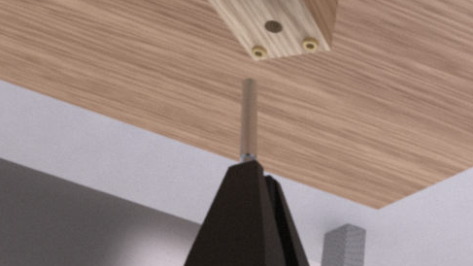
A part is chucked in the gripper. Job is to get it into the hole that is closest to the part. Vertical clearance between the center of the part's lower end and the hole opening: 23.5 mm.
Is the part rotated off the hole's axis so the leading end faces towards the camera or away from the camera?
Away
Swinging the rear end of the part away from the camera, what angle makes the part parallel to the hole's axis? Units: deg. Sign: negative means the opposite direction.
8
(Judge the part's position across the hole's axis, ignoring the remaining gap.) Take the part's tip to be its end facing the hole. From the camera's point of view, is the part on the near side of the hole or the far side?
The far side.
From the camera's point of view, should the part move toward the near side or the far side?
Toward the near side.
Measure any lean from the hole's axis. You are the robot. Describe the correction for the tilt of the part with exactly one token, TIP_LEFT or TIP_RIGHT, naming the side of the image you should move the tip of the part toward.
TIP_RIGHT
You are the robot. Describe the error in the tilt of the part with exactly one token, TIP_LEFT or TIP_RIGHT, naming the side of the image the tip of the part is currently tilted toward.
TIP_LEFT
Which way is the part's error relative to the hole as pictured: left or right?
Left
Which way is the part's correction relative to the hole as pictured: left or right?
Right
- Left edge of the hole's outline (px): (264, 24)
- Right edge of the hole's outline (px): (282, 29)
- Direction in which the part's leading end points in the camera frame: [0.00, -0.72, 0.69]
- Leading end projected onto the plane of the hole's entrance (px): (265, 28)
